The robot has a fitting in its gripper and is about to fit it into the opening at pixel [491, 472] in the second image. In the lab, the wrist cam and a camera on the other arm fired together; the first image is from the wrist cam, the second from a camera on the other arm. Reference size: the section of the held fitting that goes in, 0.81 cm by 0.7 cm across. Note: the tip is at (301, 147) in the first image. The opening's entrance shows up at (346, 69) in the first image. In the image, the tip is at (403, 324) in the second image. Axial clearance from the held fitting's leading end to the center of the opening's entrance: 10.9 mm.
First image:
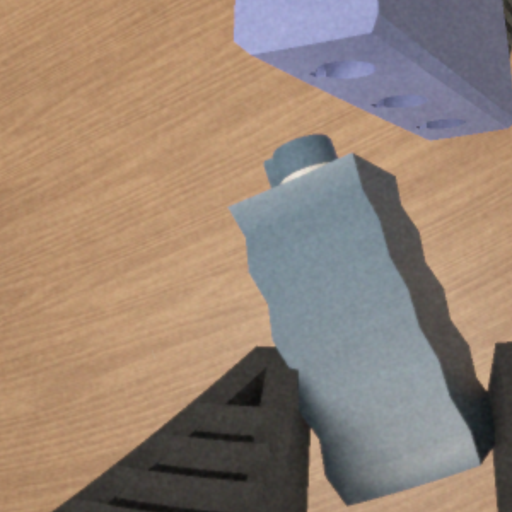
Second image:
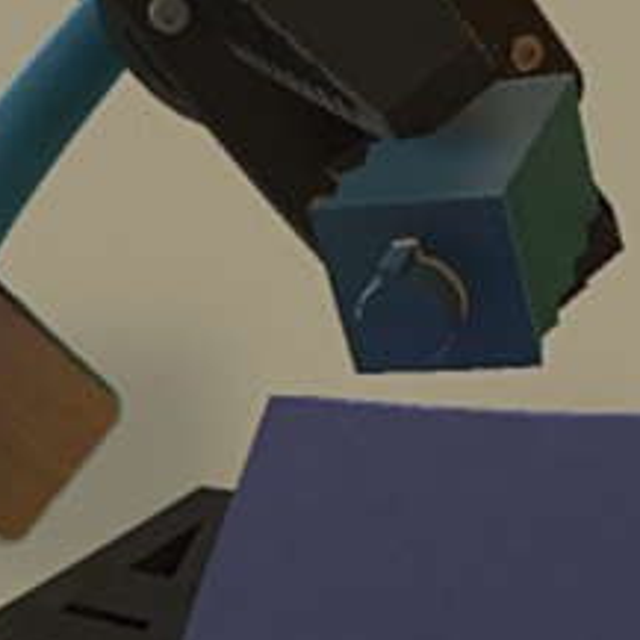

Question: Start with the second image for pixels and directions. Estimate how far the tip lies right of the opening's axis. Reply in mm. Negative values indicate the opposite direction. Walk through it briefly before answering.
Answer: Tip at (403, 324), opening at (491, 472)
Gap along the axis ≈ 10.9 mm
Pushed straight in, it lands at (368, 444)
Its miss has a component of 126.3 px left
Scale that way ≈ 15.7 px/mm
Offset = 126.3 / 15.7 = 8.0 mm
Answer: -8.0
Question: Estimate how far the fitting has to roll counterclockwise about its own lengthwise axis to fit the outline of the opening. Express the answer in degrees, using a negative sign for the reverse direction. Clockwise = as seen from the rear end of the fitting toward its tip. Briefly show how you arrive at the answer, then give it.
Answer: Across its tip, its midline runs from (358, 325) to (449, 322)
Matched to the opening, that would run from (357, 320) to (450, 327)
So it's rolled about 7° clockwise
Answer: 7
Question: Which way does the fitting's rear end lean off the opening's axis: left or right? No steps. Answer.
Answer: right
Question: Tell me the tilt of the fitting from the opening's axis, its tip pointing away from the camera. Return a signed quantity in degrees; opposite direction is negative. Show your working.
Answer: Tip at (403, 324)
30 mm back along its center line: (498, 173)
If it were straight, that would be at (480, 75)
The difference has a component of 76.4 px away from the camera
At about 8.17 px/mm, that's 76.4 / 8.17 = 9.4 mm
Its rear end leans asin(9.4 / 30) = 18° that way, so its tip points towards the camera
Answer: -18
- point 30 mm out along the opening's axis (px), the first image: (356, 314)
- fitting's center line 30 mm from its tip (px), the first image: (400, 401)
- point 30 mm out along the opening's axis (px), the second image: (550, 175)
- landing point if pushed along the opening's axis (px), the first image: (299, 55)
